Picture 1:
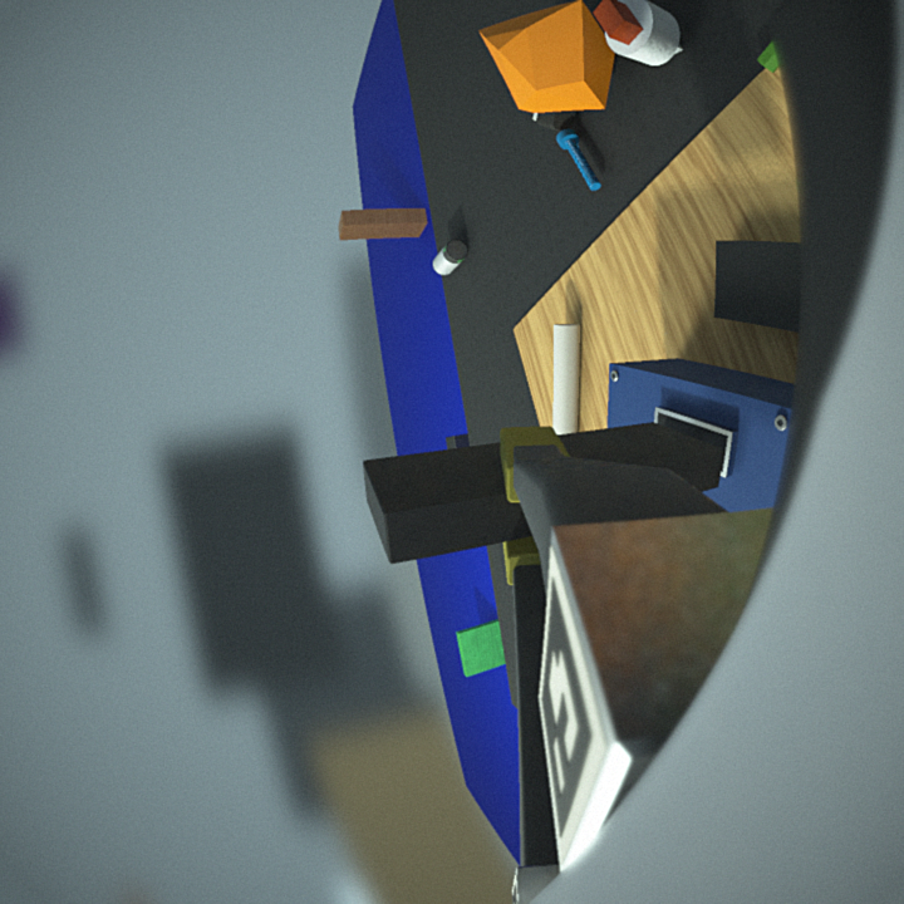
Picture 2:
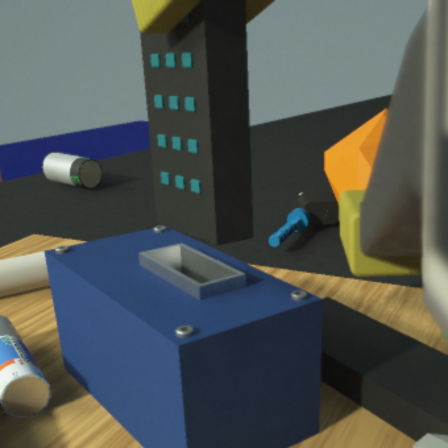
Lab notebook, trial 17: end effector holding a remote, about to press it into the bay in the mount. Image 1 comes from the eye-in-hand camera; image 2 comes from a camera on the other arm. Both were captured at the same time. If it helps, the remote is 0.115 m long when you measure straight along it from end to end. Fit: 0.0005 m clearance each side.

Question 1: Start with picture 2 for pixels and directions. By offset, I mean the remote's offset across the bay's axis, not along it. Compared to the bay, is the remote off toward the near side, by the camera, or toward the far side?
Toward the near side, 8.5 mm.
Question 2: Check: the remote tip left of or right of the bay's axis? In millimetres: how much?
right, 5.5 mm
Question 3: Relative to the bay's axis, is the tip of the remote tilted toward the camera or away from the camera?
toward
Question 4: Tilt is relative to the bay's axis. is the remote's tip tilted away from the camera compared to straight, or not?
no
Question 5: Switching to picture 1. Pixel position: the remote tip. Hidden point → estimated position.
(685, 452)
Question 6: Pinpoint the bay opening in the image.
(689, 440)
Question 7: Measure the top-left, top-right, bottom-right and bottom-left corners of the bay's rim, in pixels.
(657, 411), (728, 435), (722, 472), (655, 443)
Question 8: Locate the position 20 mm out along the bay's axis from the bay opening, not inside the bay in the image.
(656, 448)
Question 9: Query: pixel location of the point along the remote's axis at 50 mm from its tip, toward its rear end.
(578, 472)
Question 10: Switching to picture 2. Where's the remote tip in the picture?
(203, 230)
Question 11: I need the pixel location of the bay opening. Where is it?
(189, 262)
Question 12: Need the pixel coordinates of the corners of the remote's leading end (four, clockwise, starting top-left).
(159, 224), (191, 218), (251, 238), (217, 245)
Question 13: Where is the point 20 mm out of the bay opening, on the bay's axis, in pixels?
(185, 207)
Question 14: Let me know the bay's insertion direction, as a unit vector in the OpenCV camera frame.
[0.00, 0.90, 0.44]
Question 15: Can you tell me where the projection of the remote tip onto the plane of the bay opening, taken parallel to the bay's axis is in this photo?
(205, 270)
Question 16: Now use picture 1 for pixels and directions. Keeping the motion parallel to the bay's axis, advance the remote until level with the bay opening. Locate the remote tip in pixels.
(707, 446)
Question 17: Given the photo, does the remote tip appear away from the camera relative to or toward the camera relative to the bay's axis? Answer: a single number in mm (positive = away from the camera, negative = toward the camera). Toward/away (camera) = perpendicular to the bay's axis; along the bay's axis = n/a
-9.2
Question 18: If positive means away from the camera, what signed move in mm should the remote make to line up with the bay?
+9.2 mm
